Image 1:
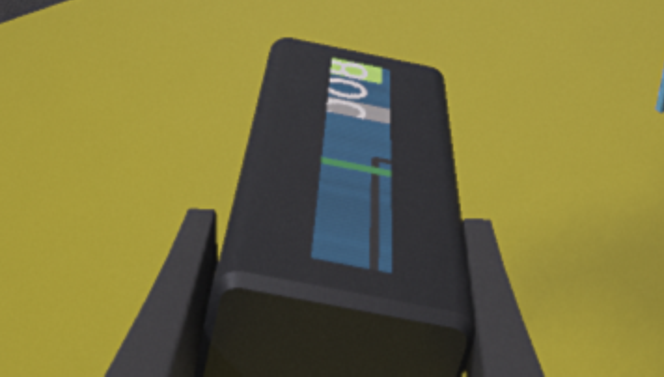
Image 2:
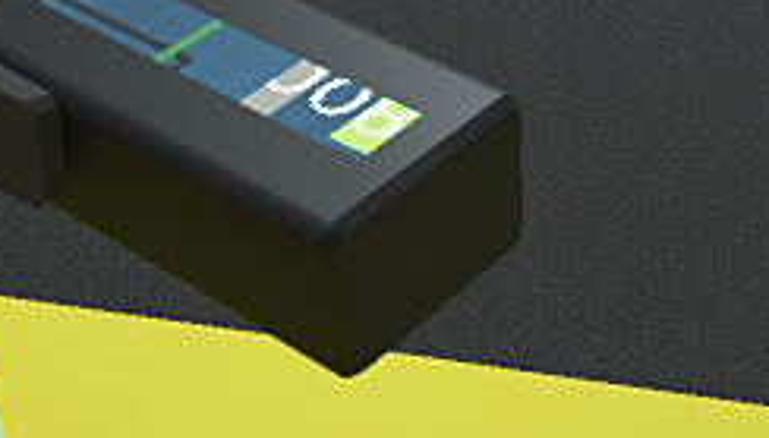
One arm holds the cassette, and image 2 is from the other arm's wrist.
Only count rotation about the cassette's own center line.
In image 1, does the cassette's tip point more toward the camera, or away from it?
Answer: Away

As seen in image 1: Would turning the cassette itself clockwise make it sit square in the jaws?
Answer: No
